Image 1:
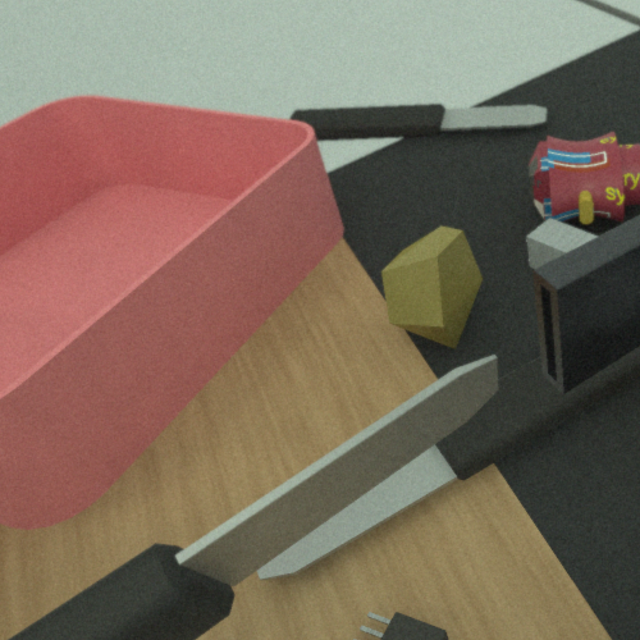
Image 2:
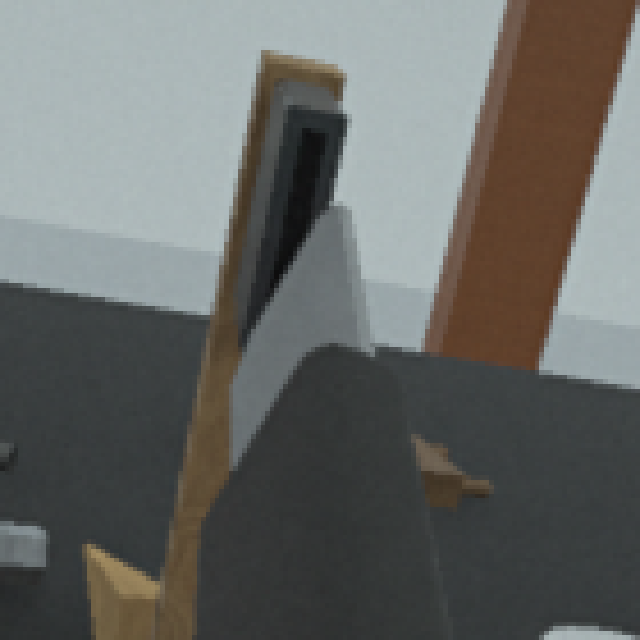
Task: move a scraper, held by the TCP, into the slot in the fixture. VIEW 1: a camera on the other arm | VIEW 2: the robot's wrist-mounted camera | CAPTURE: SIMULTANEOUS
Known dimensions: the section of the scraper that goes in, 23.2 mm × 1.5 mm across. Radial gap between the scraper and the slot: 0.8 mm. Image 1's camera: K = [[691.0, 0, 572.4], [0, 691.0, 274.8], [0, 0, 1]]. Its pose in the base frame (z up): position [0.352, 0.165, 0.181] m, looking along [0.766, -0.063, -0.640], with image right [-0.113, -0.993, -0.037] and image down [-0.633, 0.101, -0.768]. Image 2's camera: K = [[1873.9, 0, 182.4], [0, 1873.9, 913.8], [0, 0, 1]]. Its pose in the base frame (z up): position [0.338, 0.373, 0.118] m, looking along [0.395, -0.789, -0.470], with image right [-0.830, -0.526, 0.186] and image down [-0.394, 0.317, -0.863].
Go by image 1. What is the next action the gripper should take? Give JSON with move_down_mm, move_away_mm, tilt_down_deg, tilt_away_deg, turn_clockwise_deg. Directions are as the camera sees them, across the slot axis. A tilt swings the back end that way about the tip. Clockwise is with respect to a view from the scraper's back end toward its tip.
{"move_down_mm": -1.2, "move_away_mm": -2.3, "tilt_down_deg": -4, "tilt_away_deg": -5, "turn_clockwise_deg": -19}
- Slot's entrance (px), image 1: (549, 335)
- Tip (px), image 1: (496, 373)
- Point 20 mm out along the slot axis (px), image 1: (461, 385)
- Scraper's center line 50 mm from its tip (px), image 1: (247, 545)
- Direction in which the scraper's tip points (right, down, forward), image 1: [0.77, -0.51, 0.38]
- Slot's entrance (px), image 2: (292, 239)
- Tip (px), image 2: (288, 277)
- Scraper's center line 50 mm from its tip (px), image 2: (297, 436)
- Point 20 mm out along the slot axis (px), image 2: (300, 268)
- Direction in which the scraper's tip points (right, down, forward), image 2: [0.03, -0.57, 0.82]
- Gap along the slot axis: 12.3 mm
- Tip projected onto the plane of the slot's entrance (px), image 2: (283, 259)
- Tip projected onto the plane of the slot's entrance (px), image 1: (548, 342)
